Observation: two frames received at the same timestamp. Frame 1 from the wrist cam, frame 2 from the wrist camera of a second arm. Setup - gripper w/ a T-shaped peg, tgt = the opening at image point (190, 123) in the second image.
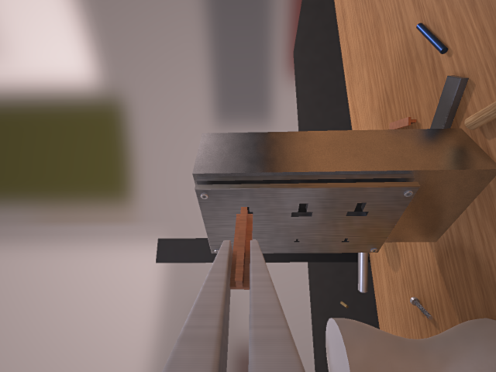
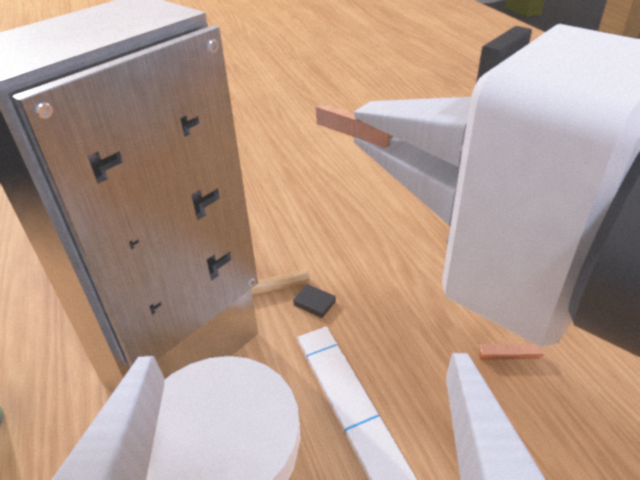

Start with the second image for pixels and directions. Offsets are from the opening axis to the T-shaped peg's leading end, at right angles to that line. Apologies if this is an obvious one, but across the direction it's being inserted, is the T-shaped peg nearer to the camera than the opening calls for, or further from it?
further
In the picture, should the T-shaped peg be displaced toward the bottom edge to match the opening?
Yes
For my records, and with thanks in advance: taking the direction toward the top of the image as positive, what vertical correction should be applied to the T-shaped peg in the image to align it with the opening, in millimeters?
-24.3 mm
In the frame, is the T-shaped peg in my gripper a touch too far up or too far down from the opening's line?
up
